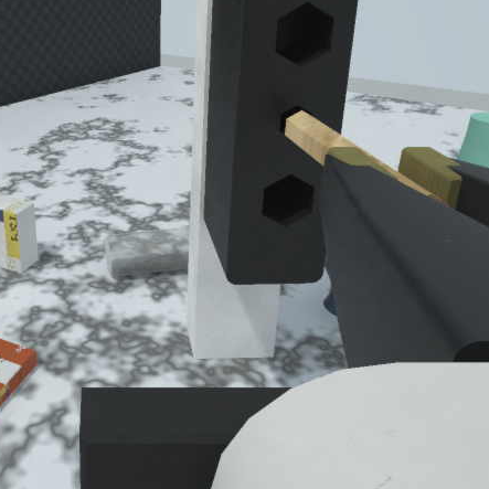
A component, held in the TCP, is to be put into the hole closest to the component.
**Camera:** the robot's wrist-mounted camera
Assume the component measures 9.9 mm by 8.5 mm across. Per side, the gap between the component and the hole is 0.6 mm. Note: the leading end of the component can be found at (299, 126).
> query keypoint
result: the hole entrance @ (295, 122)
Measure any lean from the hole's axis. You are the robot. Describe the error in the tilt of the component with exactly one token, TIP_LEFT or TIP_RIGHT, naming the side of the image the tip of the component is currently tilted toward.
TIP_LEFT
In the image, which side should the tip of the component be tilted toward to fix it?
Right
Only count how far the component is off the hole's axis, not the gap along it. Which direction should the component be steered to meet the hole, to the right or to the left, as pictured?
It should be steered to the right.
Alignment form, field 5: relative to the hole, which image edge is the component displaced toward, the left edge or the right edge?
Left edge
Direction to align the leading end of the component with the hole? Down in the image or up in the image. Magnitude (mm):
Down, 1.6 mm
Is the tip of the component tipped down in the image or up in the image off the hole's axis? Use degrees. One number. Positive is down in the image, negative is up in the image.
0
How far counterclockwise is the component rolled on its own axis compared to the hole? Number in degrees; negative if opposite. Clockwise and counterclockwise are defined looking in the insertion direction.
-1
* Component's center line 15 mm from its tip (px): (322, 143)
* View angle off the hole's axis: 25°
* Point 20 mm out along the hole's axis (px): (319, 143)
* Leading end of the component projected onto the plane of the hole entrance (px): (289, 117)
